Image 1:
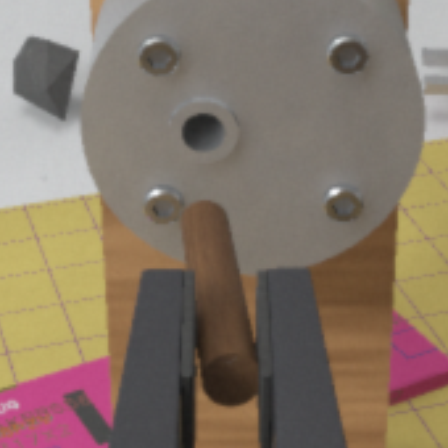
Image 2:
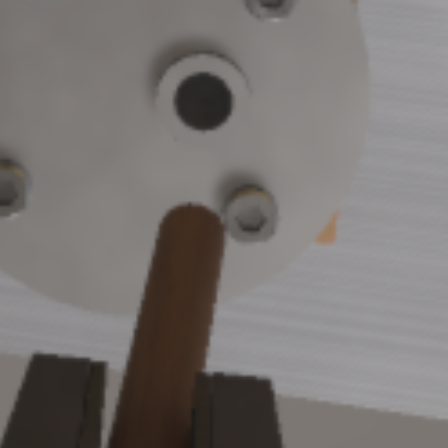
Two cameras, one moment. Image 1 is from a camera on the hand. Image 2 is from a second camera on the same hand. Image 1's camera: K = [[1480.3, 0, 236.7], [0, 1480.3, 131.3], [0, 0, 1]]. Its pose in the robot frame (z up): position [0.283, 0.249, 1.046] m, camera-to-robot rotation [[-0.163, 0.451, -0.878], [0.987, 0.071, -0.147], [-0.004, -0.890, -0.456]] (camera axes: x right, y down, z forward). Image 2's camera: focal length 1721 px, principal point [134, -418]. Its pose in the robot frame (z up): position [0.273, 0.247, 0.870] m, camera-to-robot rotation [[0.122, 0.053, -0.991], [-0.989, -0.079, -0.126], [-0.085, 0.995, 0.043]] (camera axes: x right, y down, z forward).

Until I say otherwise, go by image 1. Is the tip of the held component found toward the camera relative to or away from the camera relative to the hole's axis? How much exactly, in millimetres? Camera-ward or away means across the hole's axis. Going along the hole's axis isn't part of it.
Toward, 2 mm
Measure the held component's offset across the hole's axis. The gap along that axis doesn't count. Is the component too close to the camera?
Yes.
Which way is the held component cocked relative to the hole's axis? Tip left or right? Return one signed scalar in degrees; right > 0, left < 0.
-4
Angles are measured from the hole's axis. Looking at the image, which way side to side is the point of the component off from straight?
Left
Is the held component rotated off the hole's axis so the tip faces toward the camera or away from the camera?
Away
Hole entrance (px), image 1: [203, 132]
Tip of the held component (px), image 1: [204, 222]
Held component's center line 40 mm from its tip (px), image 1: [228, 360]
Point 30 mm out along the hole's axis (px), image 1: [201, 229]
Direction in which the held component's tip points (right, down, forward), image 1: [-0.09, -0.33, 0.94]
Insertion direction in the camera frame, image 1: [-0.01, -0.46, 0.89]
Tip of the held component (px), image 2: [192, 234]
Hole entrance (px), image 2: [203, 101]
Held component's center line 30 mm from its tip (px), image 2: [153, 428]
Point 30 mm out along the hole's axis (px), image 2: [199, 203]
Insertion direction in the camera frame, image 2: [0.05, -0.04, 1.00]
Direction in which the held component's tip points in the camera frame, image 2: [0.14, -0.16, 0.98]
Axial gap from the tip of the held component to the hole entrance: 32 mm
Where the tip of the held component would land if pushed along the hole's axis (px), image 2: [197, 121]
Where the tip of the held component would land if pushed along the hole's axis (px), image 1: [206, 119]
